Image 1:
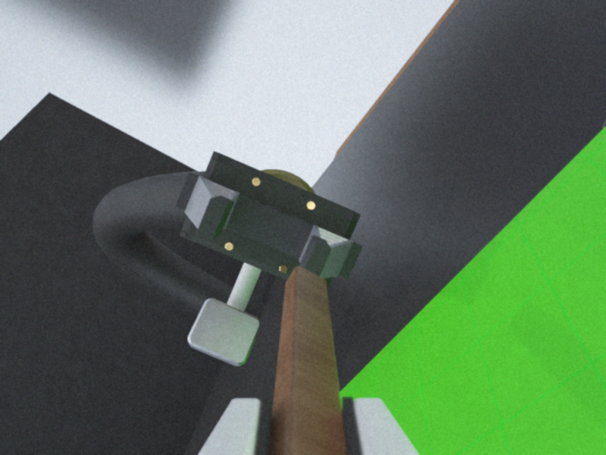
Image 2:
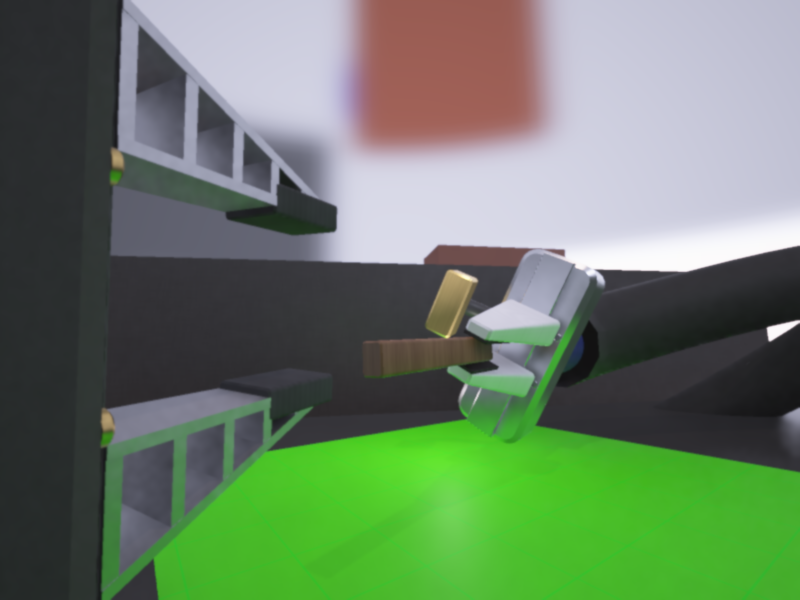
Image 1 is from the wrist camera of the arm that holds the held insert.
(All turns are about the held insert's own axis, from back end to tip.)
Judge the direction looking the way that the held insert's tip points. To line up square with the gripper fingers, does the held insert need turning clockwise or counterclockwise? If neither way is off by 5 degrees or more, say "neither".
counterclockwise

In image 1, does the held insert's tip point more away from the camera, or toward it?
away

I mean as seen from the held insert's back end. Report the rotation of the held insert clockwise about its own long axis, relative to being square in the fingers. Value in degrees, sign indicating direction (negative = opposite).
+29

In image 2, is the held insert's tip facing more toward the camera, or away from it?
toward

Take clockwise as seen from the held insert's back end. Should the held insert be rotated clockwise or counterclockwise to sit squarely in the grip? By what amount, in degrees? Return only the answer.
counterclockwise, 29 degrees
